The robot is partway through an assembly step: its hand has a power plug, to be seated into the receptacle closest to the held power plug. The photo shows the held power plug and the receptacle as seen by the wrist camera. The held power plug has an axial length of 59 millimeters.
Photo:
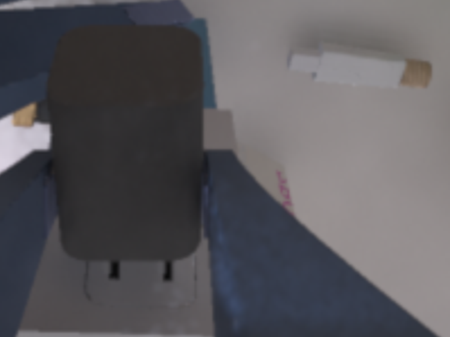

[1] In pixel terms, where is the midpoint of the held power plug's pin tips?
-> x=134, y=263

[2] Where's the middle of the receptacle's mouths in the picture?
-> x=141, y=267

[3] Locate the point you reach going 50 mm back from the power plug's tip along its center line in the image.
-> x=128, y=93

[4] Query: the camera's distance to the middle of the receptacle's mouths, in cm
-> 19.4 cm

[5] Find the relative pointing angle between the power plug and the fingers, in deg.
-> 66 deg

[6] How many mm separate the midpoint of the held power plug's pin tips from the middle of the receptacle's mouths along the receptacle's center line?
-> 1 mm

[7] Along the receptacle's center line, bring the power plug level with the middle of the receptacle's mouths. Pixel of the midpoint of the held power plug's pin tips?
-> x=134, y=267

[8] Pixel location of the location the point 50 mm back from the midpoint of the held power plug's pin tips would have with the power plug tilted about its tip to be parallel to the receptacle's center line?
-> x=150, y=96

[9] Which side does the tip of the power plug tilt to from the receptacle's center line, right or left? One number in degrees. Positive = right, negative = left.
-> 5

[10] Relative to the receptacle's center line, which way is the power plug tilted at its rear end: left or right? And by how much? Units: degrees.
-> left, 5 deg

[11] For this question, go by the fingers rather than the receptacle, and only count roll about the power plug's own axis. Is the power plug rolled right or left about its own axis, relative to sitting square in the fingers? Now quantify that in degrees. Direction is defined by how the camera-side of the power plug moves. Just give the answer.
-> 0 deg
